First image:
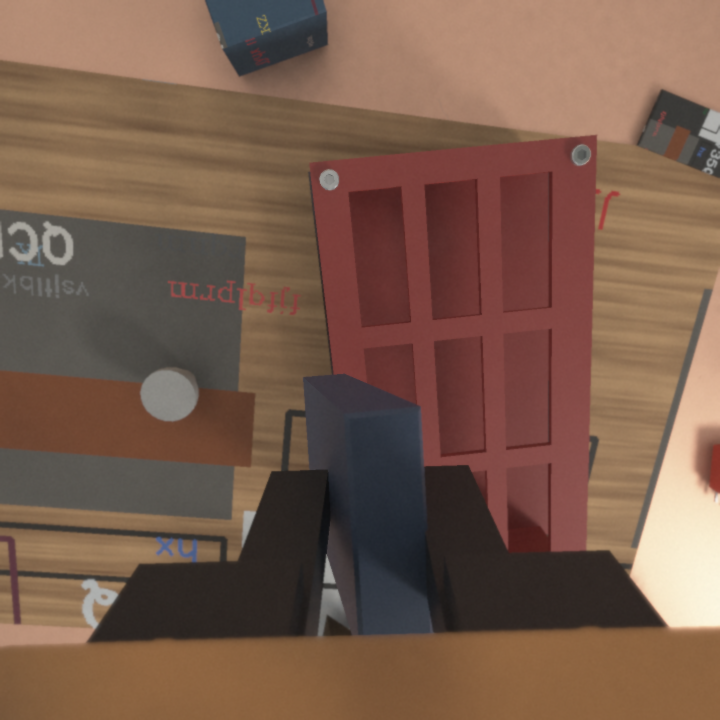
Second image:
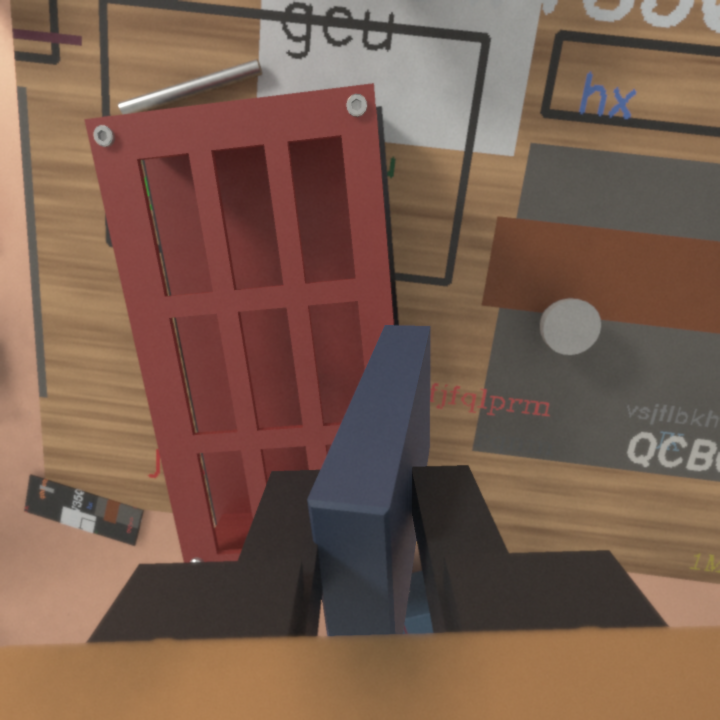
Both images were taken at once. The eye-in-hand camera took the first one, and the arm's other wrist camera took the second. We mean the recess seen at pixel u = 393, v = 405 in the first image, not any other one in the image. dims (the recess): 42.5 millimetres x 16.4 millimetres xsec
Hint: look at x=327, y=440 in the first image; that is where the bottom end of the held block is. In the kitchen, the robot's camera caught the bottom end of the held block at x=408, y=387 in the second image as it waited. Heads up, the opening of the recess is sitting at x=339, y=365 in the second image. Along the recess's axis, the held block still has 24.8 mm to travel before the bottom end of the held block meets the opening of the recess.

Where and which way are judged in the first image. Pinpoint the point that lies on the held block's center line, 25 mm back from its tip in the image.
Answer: x=342, y=462
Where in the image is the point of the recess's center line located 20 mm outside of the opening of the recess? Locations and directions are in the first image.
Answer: x=400, y=428
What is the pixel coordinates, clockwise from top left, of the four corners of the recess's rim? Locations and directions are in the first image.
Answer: x=363, y=348, x=412, y=343, x=421, y=459, x=375, y=464
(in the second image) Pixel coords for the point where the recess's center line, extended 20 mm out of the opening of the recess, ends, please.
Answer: x=333, y=384
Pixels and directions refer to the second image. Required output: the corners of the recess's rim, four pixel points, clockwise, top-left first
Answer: x=307, y=305, x=357, y=300, x=369, y=422, x=323, y=426
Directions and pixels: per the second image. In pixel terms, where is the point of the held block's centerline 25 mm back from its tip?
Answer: x=395, y=438
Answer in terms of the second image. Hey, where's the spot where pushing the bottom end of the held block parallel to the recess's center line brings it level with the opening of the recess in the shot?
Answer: x=405, y=363
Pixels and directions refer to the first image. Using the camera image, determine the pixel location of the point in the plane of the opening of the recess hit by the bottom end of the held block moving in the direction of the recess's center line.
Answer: x=329, y=410
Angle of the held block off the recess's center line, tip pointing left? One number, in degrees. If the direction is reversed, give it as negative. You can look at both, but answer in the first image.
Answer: 10.8
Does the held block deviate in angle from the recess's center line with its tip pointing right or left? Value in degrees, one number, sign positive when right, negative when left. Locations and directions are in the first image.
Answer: -10.8
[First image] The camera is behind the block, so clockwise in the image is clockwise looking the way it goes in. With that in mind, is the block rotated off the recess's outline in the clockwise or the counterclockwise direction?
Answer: It's rotated off in the clockwise direction.
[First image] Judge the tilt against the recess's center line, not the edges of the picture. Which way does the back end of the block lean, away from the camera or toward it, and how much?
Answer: Toward the camera, 10.2 degrees.
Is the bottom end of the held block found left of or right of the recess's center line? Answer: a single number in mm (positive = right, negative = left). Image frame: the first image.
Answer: -22
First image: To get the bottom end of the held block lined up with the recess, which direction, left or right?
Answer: Right
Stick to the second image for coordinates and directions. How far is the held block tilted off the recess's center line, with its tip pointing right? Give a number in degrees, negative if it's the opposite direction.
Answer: 8.2
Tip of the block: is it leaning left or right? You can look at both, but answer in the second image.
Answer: Right.
